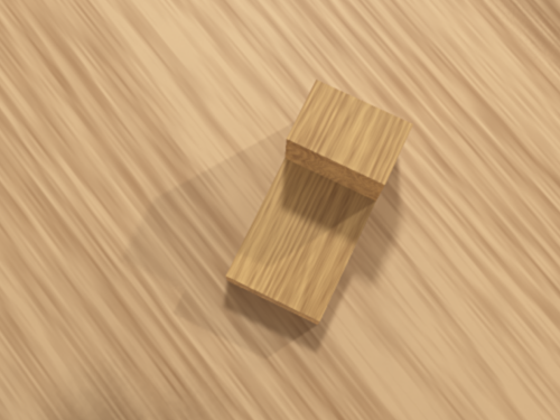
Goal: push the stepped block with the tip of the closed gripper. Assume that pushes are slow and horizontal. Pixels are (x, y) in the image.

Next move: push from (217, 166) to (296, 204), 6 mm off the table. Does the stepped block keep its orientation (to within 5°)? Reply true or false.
false
